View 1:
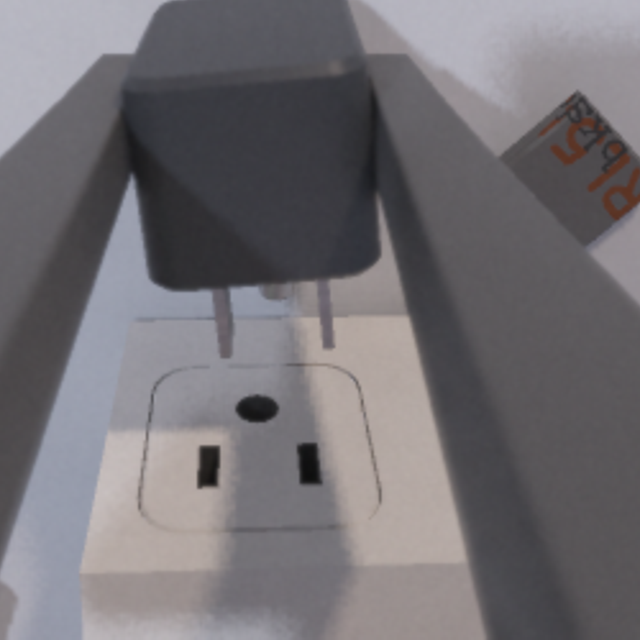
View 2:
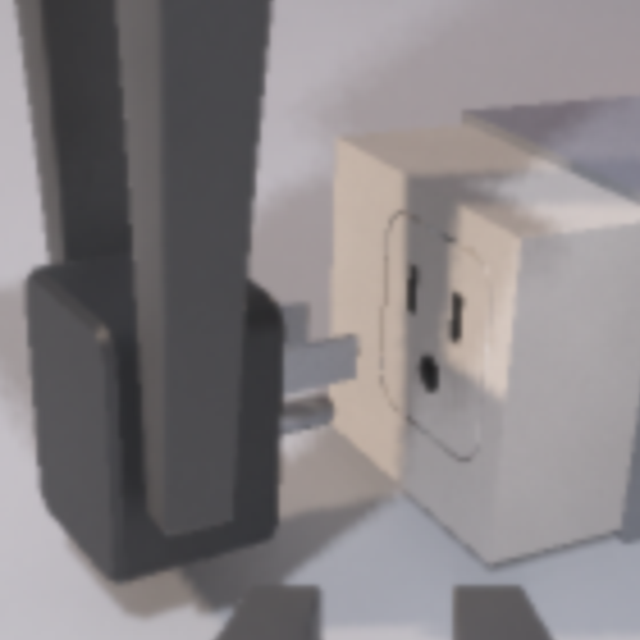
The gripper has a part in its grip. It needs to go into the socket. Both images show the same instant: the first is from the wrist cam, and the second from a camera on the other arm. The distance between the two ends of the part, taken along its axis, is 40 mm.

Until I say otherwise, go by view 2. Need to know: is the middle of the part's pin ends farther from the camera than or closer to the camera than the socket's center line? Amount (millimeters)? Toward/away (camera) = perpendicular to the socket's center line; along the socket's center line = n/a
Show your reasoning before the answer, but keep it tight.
View 2: leading end at (330, 371), socket at (431, 336)
View 1: leading end at (277, 317), socket at (258, 437)
Let g be the gap along the axis, d the offset away from view 2's camera, and s the offset downward in view 2
s ≈ 2.4 mm
In view 2 it looks 15.3 mm out along the axis: 0.87 g + 0.49 d = 15.3
In view 1 it looks 2.6 mm across the axis (right is positive): 0.89 d - 0.46 s = 2.6
Solving: g = 15.2 mm, d = 4.2 mm
=> Farther, 4.2 mm
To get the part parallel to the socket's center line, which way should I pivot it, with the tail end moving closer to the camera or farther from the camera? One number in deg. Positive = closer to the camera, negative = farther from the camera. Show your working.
If it were straight, the part would be seen about 65° from end-on
It's seen about 60° from end-on
Its tail end leans 65 - 60 = 5° closer to the camera, so its leading end points farther from the camera
=> -5
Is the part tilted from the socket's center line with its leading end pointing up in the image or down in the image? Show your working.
Leading end at (330, 371)
30 mm back along its center line: (140, 414)
If it were straight, that would be at (131, 406)
The difference has a component of 8.6 px down in the image
At about 7.52 px/mm, that's 8.6 / 7.52 = 1.1 mm
Its tail end leans asin(1.1 / 30) = 2° that way, so its leading end points up in the image
=> Up
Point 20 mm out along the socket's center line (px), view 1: (257, 302)
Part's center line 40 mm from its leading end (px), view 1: (245, 26)
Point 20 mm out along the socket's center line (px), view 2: (309, 357)
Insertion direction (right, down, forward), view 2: [0.87, -0.22, 0.45]
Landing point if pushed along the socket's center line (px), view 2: (421, 354)
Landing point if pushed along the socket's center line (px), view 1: (277, 417)
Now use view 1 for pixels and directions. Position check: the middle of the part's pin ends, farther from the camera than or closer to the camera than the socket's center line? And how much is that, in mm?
Farther, 4.0 mm
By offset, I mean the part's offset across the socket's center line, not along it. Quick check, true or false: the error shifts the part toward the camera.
False
